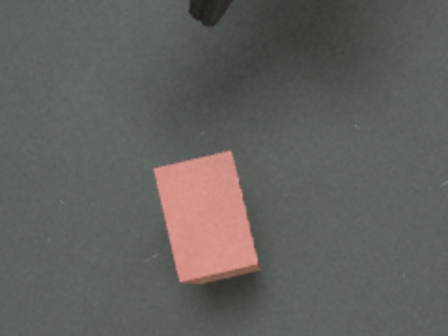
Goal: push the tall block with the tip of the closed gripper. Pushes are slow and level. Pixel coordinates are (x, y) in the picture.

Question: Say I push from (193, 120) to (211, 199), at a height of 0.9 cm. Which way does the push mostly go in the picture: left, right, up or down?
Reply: down

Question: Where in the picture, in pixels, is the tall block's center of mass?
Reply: (213, 225)

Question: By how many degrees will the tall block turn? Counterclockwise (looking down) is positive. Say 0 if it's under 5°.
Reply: 0
